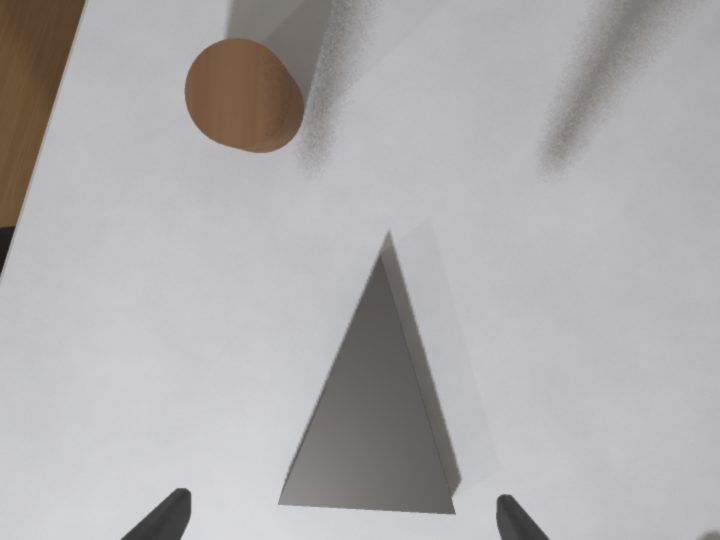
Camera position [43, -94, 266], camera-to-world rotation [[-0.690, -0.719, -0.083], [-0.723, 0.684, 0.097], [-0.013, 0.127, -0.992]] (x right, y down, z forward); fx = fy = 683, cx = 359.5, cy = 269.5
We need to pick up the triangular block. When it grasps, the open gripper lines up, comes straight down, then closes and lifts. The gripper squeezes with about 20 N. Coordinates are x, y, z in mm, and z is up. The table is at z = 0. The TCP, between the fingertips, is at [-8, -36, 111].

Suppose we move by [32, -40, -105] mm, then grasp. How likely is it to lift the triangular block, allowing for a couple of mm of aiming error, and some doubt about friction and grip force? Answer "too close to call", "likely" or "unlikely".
too close to call

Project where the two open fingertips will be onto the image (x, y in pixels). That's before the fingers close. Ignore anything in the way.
[274, 249] and [465, 252]

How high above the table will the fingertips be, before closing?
5 mm
